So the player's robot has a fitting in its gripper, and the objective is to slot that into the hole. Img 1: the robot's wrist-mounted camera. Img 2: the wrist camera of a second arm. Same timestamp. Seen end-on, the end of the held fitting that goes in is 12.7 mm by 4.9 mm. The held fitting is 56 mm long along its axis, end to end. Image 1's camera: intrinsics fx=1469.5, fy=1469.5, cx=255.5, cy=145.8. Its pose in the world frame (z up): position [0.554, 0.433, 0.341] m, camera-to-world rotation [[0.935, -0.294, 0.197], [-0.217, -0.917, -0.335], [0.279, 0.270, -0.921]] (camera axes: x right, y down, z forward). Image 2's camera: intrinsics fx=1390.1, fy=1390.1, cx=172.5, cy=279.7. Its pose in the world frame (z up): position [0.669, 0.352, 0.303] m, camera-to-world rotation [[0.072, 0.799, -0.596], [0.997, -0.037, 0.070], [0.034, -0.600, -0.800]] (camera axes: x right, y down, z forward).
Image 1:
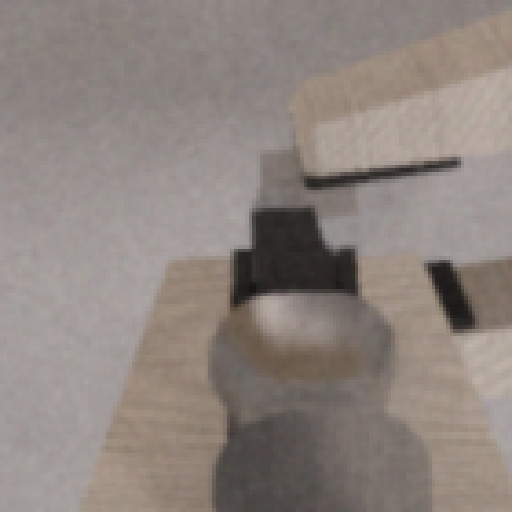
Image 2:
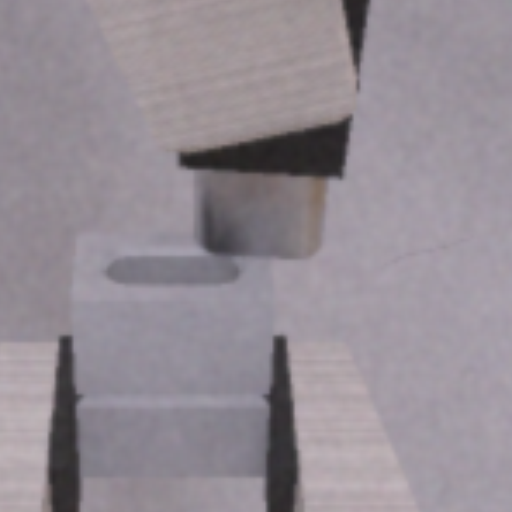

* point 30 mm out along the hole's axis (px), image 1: x=326, y=445
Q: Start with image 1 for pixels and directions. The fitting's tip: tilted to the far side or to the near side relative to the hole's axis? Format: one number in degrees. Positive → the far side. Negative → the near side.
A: +1
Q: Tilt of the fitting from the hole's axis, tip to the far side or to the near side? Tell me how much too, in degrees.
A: far side, 1°
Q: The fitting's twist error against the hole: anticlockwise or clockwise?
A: The twist error is clockwise.
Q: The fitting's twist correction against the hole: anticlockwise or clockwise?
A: The twist correction is anticlockwise.
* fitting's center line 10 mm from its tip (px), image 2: x=262, y=157
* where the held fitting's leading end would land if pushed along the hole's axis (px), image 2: x=257, y=245
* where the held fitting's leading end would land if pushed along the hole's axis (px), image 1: x=277, y=234
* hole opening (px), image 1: x=319, y=298
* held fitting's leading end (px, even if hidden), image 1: x=277, y=235
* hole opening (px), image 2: x=172, y=265
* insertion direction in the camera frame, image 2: [0.00, 0.81, 0.58]
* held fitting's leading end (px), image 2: x=257, y=242
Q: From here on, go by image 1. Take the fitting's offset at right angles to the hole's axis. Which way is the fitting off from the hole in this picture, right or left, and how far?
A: Left, 4.4 mm
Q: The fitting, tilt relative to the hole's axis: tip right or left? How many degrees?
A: left, 4°
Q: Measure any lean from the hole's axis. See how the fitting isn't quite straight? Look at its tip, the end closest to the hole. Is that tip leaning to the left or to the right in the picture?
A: Left
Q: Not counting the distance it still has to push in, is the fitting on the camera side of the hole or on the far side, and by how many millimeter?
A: On the camera side, 7.9 mm.
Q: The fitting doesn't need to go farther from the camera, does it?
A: Yes, it does.
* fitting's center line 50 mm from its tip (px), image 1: x=316, y=495
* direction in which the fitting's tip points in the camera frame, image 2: [0.00, 0.78, 0.63]
